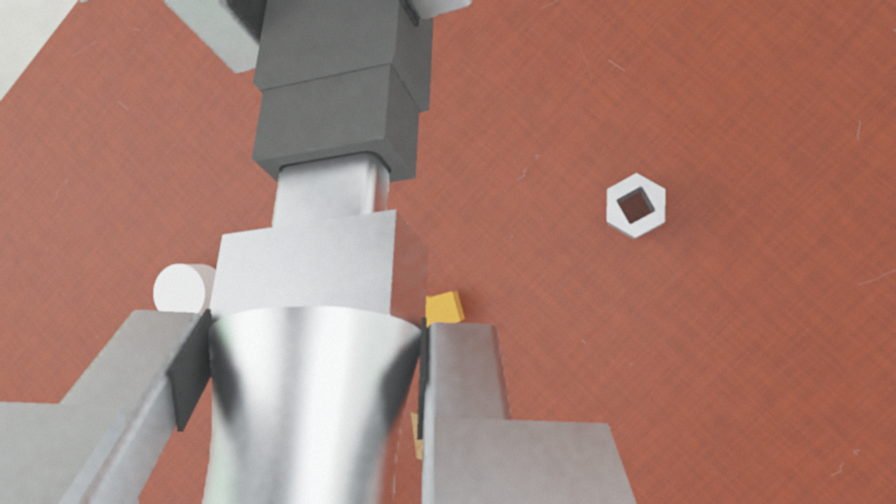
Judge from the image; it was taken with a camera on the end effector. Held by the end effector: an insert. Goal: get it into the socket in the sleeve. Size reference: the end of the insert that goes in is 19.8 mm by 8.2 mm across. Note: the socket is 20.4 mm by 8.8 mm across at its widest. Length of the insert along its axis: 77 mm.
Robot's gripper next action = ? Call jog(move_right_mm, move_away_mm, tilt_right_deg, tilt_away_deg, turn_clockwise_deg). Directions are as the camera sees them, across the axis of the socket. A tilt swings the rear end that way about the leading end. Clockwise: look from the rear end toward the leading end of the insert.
jog(0.0, 0.1, 0, 1, 0)
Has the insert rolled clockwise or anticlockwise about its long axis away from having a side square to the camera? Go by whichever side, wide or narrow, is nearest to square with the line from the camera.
Anticlockwise
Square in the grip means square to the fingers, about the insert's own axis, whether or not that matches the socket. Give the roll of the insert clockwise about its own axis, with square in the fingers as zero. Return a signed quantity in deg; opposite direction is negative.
-22
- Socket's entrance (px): (334, 170)
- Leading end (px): (334, 171)
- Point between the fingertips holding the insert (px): (317, 341)
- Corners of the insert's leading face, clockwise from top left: (278, 168), (372, 151), (390, 174), (300, 189)
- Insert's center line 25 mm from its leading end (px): (320, 298)
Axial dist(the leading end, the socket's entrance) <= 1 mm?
Yes
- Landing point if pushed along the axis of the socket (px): (334, 170)
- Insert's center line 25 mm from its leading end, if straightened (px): (320, 299)
